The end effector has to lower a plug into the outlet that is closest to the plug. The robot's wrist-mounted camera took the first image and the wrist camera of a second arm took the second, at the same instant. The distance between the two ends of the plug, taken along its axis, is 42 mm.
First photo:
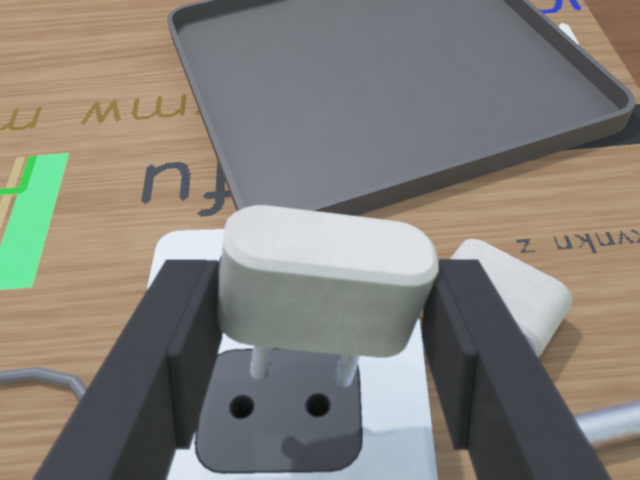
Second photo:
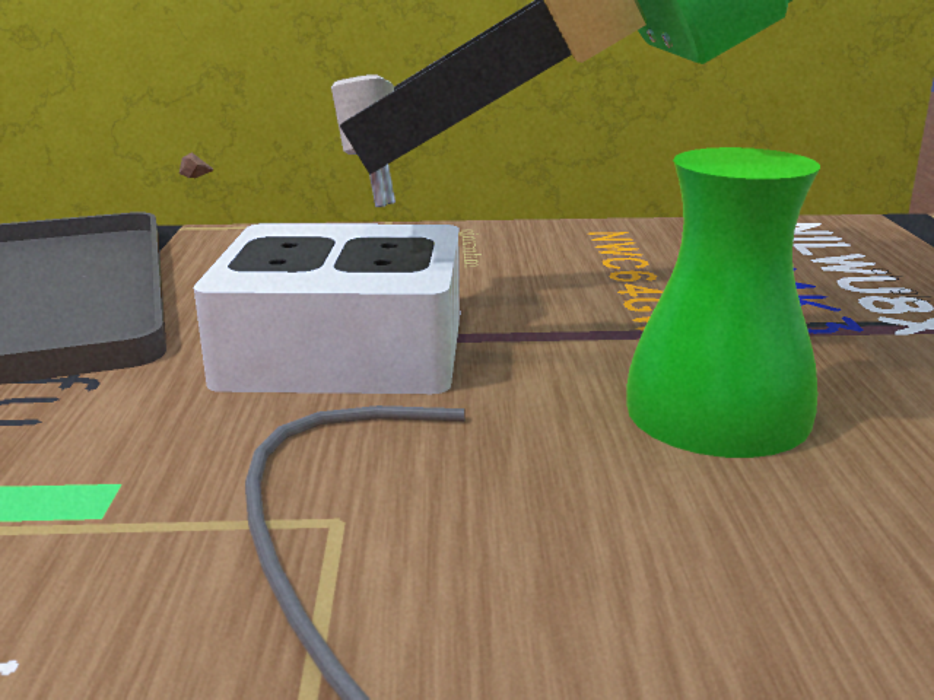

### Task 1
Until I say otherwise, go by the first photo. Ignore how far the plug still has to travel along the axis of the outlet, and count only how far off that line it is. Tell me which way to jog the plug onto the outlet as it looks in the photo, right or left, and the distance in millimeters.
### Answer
Left, 6.4 millimeters

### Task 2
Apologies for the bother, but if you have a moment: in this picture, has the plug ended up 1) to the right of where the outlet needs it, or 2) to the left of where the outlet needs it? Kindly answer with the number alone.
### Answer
1

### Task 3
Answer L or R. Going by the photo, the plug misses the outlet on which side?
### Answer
R

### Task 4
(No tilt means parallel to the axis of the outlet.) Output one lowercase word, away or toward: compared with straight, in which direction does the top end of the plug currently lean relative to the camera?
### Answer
away

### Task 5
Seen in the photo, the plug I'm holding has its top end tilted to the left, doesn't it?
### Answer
No
